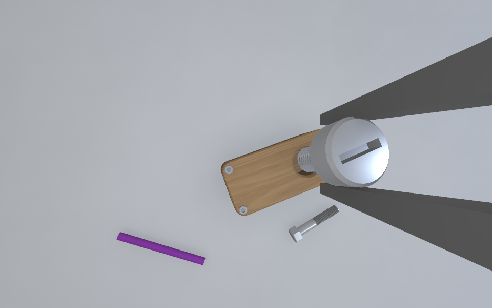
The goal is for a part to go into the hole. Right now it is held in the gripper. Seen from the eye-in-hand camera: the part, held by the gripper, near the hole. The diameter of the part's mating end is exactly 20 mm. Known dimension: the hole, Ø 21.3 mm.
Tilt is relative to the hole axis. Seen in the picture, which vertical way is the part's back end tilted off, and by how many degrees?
Up, 5°
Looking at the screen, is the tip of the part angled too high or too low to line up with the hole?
Too low
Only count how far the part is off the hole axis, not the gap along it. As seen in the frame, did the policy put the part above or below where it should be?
Above
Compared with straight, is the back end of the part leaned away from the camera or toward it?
Away from the camera
